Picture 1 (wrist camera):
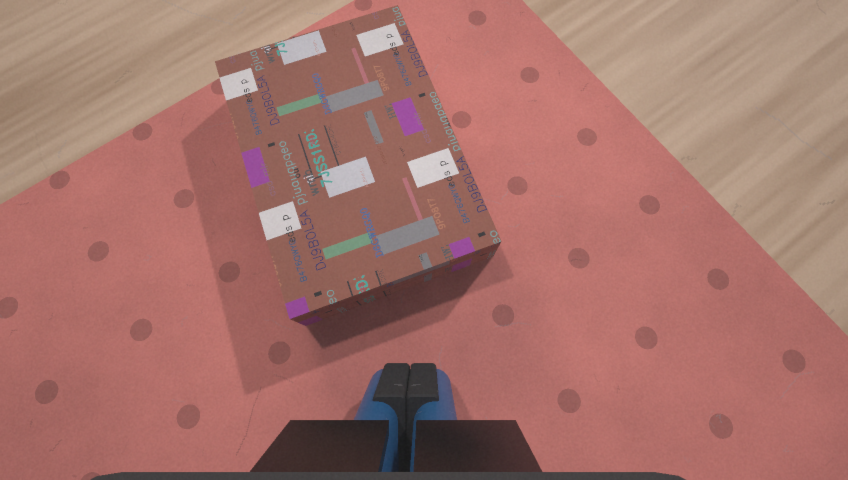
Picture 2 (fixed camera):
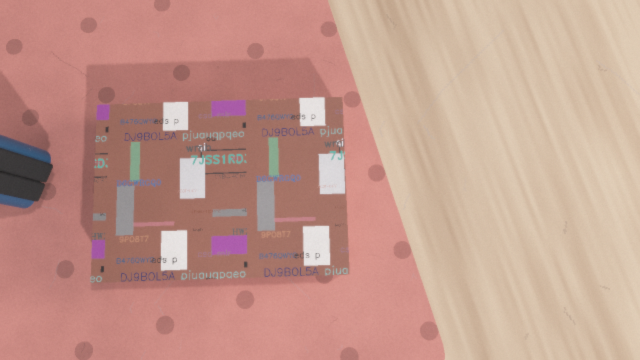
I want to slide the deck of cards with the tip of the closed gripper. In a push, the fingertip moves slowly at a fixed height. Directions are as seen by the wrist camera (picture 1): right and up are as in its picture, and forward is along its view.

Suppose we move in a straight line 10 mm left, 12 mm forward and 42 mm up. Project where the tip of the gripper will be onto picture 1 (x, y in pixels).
(379, 263)

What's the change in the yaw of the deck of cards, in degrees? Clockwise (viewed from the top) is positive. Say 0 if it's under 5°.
0
